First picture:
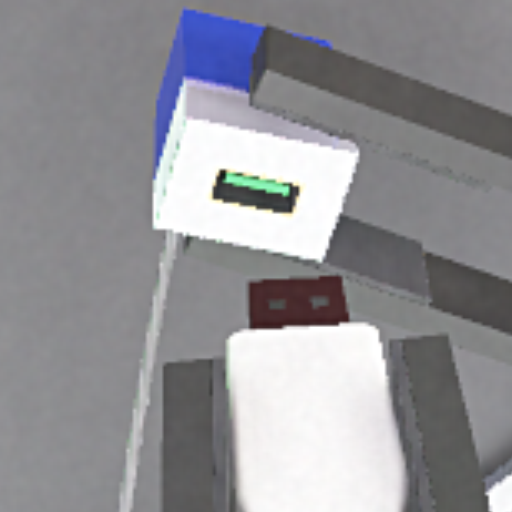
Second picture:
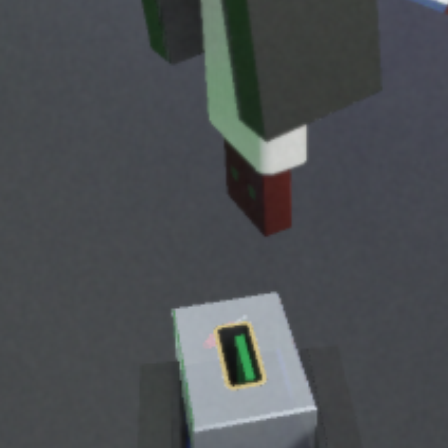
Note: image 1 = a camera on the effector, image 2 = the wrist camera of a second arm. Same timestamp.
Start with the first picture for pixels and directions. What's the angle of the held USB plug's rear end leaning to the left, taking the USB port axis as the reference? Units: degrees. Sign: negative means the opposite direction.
0

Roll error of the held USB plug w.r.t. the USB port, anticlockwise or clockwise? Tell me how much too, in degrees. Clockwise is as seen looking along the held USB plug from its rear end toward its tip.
17° anticlockwise

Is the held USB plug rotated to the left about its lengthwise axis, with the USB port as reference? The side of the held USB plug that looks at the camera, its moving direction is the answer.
yes

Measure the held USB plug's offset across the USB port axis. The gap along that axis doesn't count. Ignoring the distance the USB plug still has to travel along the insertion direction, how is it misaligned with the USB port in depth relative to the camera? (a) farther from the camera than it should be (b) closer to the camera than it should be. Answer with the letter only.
b

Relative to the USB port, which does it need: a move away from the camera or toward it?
away
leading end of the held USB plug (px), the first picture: [294, 292]
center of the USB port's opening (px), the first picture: [255, 192]
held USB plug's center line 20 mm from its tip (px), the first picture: [308, 394]
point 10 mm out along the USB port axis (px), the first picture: [259, 228]
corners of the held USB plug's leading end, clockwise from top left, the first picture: [247, 279], [341, 274], [341, 304], [247, 309]
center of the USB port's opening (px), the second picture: [239, 354]
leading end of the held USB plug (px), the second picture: [258, 210]
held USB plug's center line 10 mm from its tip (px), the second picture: [256, 152]
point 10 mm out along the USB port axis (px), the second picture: [236, 307]
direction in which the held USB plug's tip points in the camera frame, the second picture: [0.04, 0.89, 0.46]
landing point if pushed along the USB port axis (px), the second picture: [264, 361]
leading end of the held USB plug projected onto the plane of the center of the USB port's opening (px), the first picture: [277, 174]
